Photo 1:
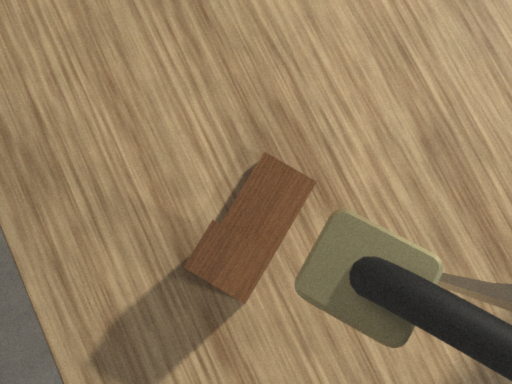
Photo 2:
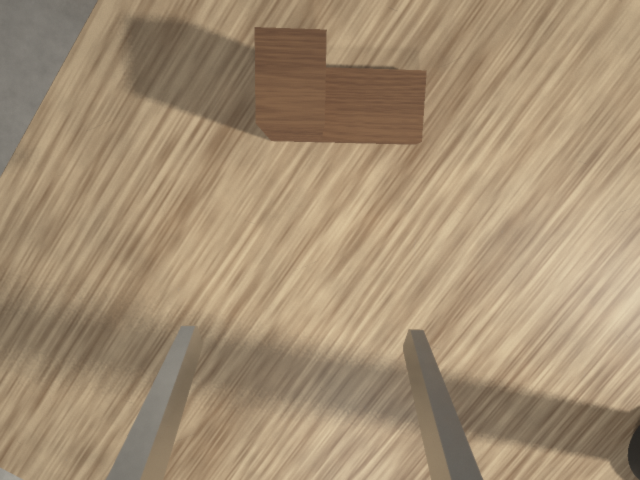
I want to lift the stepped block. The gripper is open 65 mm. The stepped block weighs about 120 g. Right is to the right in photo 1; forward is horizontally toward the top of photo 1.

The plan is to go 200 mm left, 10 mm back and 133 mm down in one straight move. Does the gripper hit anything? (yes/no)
no
